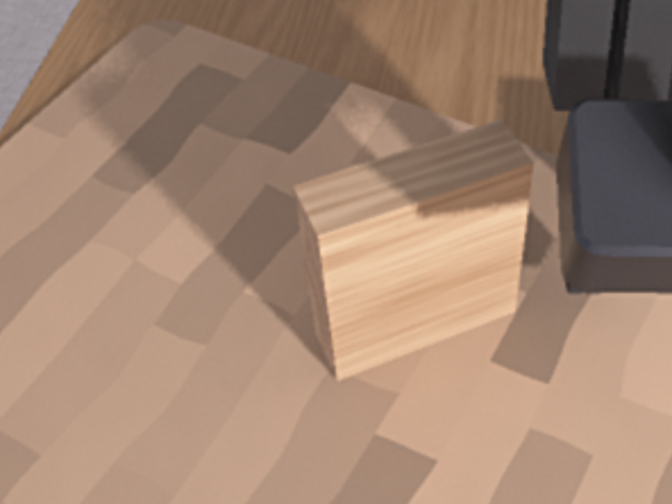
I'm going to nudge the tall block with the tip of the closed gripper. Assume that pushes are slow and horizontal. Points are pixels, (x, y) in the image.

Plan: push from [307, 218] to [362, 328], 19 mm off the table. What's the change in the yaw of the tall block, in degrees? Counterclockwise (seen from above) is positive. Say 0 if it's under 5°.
39
